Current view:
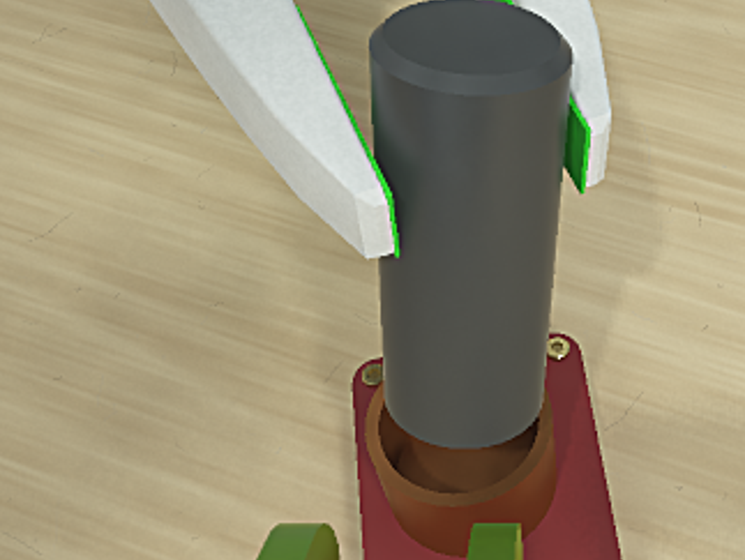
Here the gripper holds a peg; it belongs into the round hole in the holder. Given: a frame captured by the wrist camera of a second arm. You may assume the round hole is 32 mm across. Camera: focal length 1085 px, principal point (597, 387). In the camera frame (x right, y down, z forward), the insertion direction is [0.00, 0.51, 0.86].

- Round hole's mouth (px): (458, 421)
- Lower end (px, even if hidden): (464, 400)
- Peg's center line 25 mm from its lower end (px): (466, 295)
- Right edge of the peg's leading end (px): (530, 394)
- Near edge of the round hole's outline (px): (474, 491)
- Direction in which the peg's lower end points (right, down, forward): [-0.10, 0.74, 0.67]
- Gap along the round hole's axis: 10.8 mm
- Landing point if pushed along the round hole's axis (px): (470, 427)
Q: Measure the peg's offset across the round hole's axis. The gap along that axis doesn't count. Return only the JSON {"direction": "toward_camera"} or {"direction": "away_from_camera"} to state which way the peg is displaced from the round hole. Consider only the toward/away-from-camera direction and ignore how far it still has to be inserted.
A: {"direction": "toward_camera"}
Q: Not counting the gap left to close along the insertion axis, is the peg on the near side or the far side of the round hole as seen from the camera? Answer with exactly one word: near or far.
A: near
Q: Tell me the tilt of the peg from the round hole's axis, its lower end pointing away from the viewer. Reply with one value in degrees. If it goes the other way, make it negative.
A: -15.1
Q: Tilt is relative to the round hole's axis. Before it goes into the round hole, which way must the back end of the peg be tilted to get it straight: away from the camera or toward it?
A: The back end must be tilted 15.1° toward the camera.
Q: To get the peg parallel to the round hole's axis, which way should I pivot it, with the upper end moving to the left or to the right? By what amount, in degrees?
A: 9.8° left
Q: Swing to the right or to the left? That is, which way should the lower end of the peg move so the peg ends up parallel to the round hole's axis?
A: Right
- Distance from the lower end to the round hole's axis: 2.8 mm
